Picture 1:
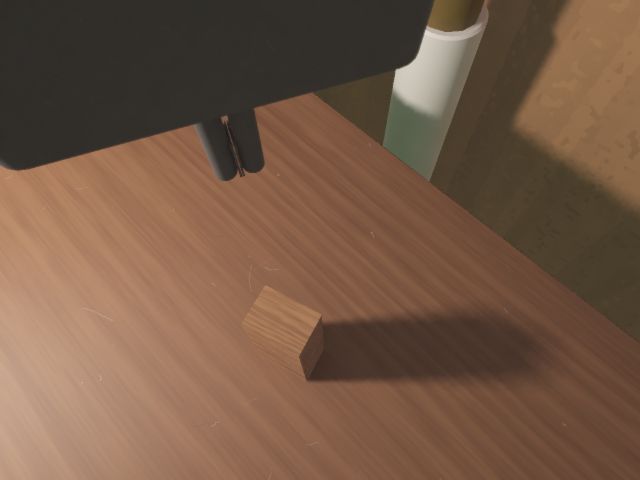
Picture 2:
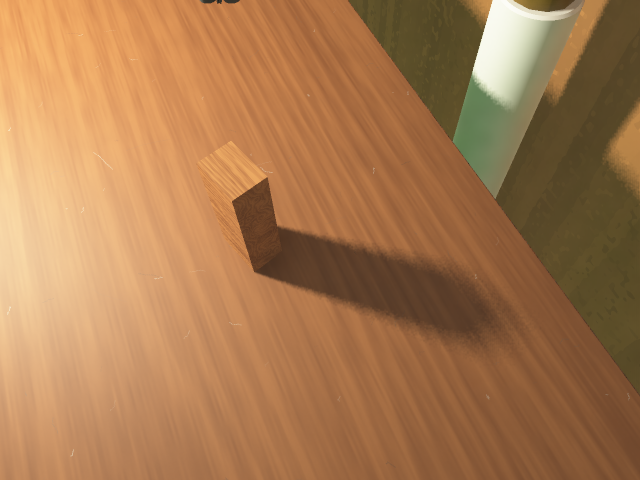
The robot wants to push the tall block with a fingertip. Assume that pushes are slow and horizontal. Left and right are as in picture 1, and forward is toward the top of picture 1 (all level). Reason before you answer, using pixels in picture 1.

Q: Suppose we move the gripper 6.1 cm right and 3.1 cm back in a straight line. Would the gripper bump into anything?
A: Path of the gripper's tip: (239, 165) to (371, 222)
Height above the table: 19.1 cm to 19.1 cm
Nothing is in the way.
Answer: No.
